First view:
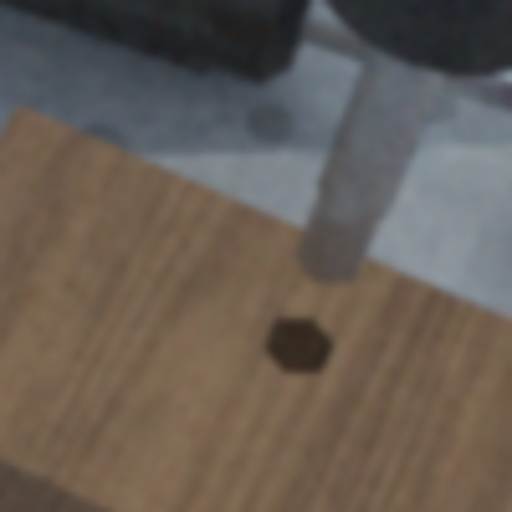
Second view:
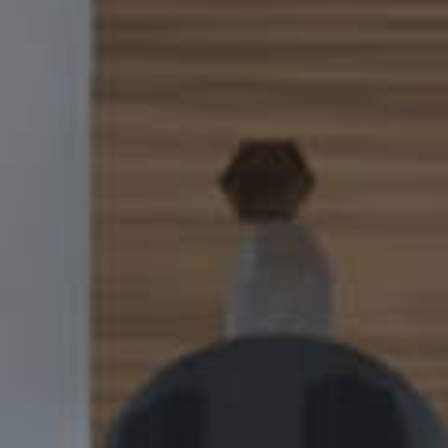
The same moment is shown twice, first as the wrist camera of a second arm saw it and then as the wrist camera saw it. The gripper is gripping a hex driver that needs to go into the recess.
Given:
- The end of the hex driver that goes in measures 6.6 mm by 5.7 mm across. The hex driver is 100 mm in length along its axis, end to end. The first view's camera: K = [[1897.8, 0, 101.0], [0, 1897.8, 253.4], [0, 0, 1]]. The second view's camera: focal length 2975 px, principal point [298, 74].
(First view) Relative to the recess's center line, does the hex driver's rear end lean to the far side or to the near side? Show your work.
Tip at [328, 260]
30 mm back along its center line: [416, 41]
If it were straight, that would be at [399, 55]
The difference has a component of 19.1 px to the far side
At about 10.21 px/mm, that's 19.1 / 10.21 = 1.9 mm
Its rear end leans asin(1.9 / 30) = 4° that way, so its tip points to the near side
Answer: Far side
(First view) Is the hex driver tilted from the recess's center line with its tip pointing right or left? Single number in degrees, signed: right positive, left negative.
-2
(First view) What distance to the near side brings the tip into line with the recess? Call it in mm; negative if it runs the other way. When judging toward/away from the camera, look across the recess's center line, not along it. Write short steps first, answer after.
The first view: tip at [328, 260], recess at [298, 345]
The second view: tip at [281, 263], recess at [267, 181]
Let g be the gap along the axis, d the offset away from the first view's camera, and s the offset to the right in the first view
s ≈ 0.0 mm
In the first view it looks 8.0 mm out along the axis: 0.51 g + 0.86 d = 8.0
In the second view it looks 0.0 mm across the axis (right is positive): -1.0 d + 0.07 s = 0.0
Solving: g = 15.7 mm, d = 0.0 mm
Answer: 0.0
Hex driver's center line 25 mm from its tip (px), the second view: [279, 412]
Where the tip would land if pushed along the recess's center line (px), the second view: [268, 181]
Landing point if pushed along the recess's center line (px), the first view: [298, 345]
